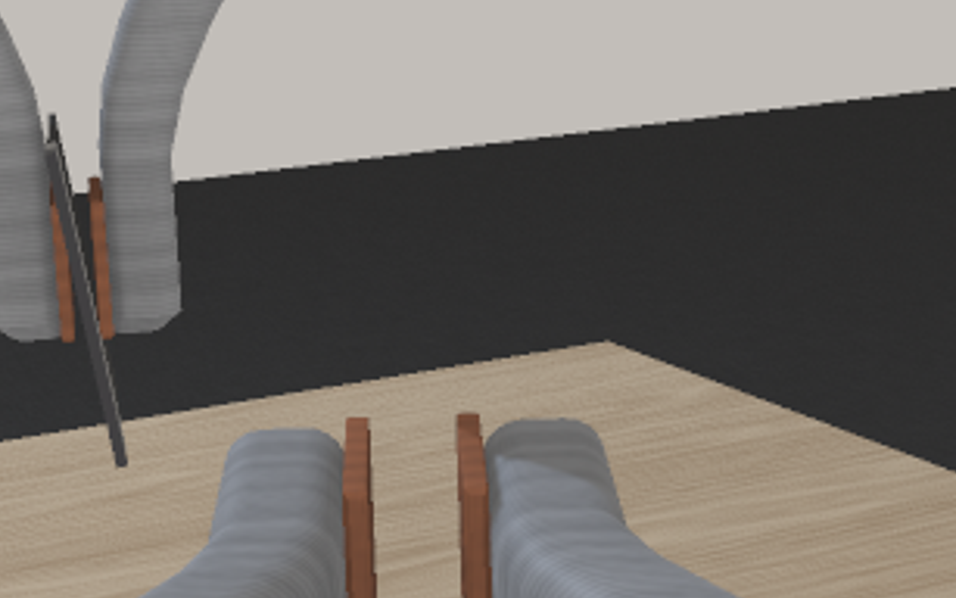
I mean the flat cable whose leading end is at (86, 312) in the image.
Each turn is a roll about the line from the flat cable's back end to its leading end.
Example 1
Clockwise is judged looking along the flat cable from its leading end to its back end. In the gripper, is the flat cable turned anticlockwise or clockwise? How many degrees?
8° anticlockwise

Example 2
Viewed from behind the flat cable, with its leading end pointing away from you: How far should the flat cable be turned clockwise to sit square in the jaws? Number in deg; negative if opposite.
-8

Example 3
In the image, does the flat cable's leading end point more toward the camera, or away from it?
Toward

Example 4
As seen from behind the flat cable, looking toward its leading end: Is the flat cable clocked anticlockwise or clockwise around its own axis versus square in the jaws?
Clockwise
